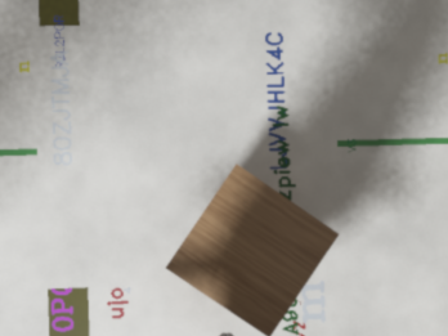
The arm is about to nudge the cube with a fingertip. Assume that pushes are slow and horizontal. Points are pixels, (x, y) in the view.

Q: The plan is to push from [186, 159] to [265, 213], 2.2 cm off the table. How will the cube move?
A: It slides, and turns clockwise by about 45° (seen from above).
